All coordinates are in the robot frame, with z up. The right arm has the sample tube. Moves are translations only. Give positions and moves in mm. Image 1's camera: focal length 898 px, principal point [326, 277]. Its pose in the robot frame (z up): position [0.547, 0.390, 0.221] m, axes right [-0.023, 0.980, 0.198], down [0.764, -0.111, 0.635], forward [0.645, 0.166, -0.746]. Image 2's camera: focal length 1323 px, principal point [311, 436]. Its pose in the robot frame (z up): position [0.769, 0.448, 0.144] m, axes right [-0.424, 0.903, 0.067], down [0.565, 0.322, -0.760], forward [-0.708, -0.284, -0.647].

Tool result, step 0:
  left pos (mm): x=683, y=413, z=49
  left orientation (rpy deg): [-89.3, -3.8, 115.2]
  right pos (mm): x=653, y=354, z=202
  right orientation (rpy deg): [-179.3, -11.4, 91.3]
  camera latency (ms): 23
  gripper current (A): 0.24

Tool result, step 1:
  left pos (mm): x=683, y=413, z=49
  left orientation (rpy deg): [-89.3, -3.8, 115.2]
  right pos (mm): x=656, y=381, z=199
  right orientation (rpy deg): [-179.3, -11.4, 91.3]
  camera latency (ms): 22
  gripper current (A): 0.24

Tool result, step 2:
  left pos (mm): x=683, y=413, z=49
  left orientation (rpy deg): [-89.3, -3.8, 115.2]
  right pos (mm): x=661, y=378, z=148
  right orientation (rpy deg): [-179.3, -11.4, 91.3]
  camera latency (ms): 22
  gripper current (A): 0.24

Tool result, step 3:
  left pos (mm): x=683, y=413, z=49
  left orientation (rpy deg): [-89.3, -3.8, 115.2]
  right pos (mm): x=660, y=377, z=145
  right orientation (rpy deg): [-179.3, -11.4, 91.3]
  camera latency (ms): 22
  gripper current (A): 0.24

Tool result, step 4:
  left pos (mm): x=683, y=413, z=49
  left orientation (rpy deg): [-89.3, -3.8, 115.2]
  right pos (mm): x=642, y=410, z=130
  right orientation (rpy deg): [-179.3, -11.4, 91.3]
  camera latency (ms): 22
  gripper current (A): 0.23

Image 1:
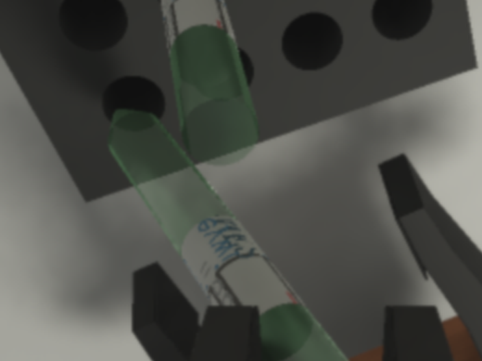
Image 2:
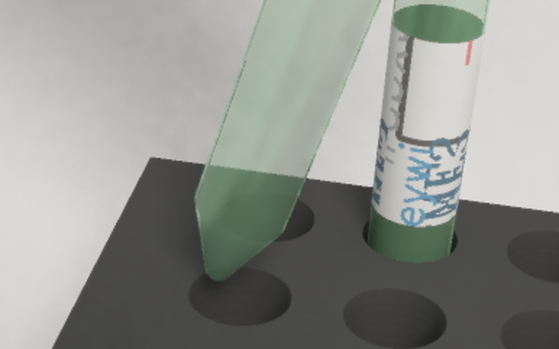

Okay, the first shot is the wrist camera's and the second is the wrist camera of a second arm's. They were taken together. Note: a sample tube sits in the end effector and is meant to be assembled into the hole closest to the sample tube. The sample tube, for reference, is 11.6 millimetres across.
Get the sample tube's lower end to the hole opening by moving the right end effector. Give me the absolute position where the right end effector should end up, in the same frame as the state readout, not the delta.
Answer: x=641, y=413, z=127
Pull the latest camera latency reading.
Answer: 22 ms
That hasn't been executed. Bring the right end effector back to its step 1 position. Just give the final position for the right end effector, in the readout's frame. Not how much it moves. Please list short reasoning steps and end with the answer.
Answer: Now at x=642, y=410, z=130
Move by x=14, y=-29, z=69
x: 642 + 14 = 656
y: 410 - 29 = 381
z: 130 + 69 = 199
Answer: x=656, y=381, z=199
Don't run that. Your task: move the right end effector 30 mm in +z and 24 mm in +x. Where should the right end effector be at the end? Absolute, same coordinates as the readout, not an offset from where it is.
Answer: x=666, y=410, z=160
